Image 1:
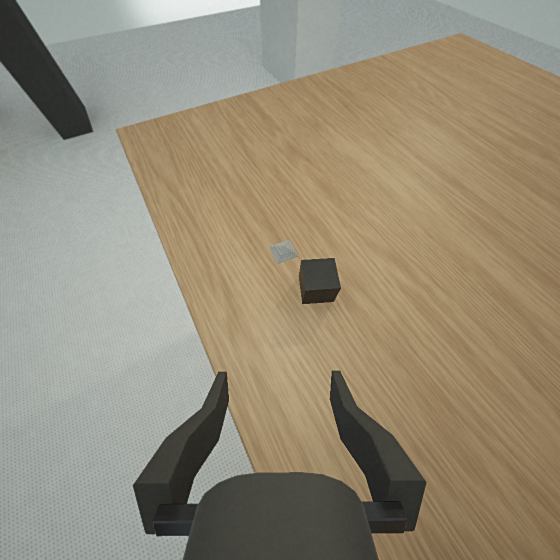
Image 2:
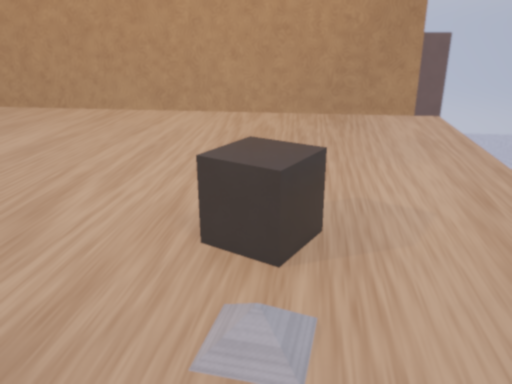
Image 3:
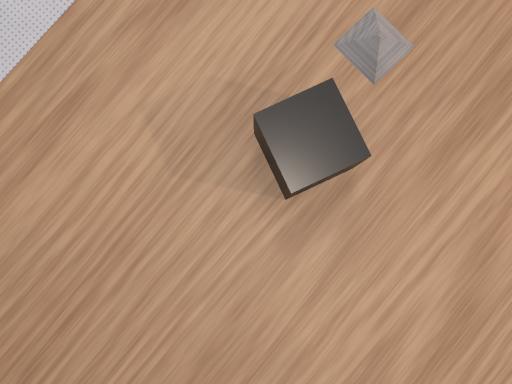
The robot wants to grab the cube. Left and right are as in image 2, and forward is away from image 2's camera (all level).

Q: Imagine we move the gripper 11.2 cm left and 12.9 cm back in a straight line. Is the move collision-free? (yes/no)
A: yes
